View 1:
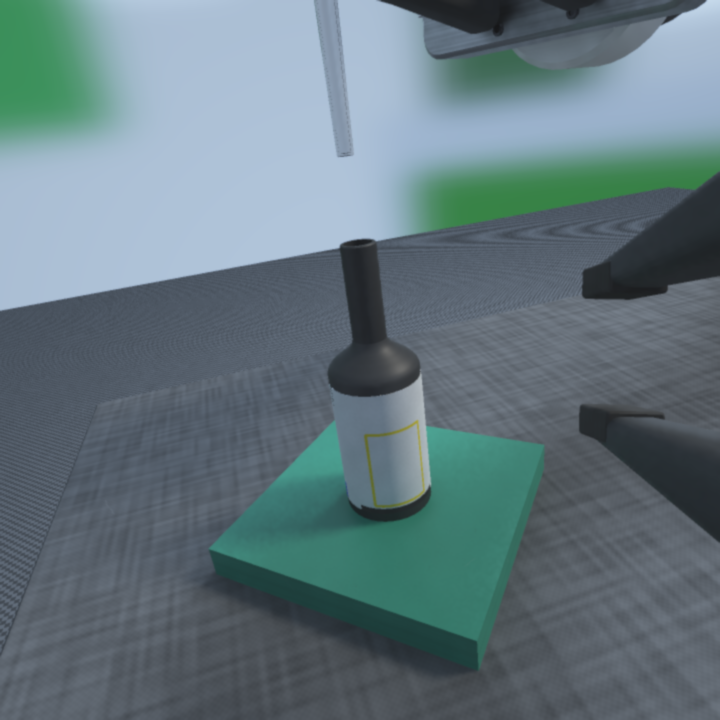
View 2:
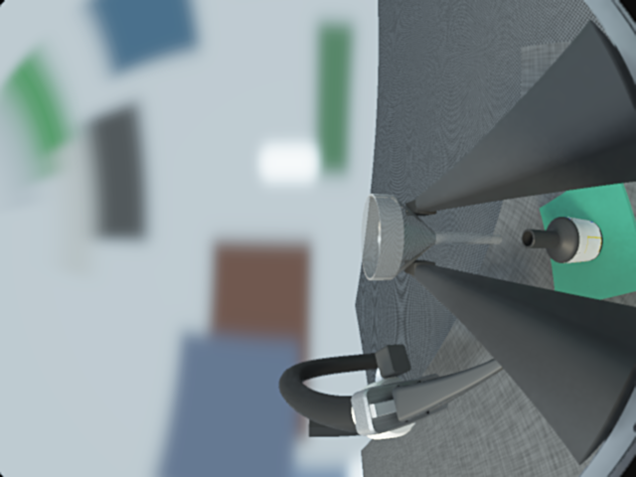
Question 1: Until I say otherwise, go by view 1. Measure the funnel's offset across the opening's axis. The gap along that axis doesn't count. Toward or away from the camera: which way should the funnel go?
Away from the camera
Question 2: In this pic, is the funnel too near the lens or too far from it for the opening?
Too near
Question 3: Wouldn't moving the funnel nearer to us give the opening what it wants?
No
